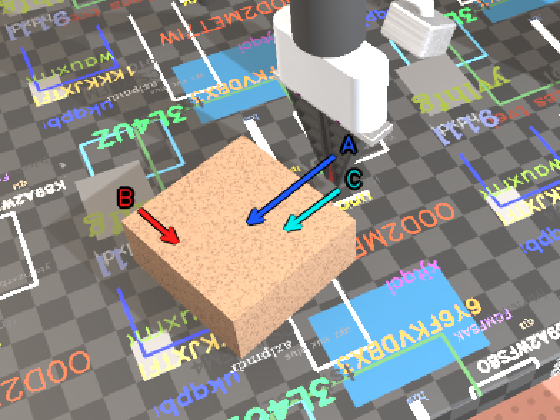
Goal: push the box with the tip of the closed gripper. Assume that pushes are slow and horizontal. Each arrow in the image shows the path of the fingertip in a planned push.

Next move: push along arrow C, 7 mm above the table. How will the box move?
It slides along with almost no turn.

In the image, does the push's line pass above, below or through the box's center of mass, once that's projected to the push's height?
Through it

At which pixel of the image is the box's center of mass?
(242, 241)

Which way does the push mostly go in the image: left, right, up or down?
left

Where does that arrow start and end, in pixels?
From (338, 190) to (287, 228)
